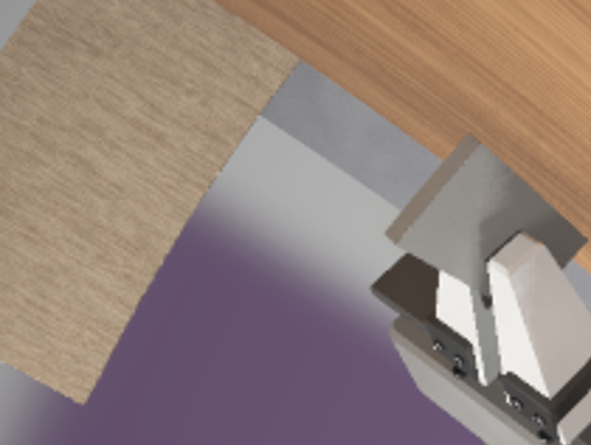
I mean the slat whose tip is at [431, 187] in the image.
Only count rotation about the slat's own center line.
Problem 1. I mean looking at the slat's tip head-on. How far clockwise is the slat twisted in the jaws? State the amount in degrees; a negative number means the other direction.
+6.9
